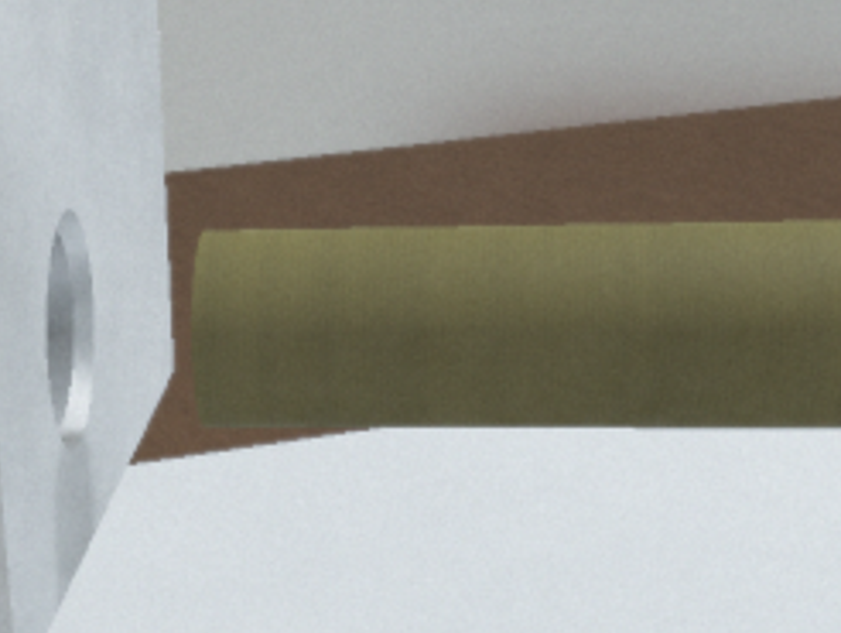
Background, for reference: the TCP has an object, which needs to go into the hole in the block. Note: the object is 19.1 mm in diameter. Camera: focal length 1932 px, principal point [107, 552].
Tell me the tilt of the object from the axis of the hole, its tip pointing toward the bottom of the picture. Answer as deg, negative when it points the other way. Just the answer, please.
0

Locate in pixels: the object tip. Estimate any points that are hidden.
[205, 329]

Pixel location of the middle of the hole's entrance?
[71, 330]

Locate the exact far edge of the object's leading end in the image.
[218, 329]

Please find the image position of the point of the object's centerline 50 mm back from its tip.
[738, 326]

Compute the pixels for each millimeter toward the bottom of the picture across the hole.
10.1

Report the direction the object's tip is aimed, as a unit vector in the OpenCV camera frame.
[-0.98, -0.02, 0.19]

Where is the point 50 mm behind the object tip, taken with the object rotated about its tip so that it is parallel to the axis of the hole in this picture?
[738, 326]

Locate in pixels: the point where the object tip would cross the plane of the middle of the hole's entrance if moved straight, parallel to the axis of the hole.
[71, 330]

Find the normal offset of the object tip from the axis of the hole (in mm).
0.1 mm
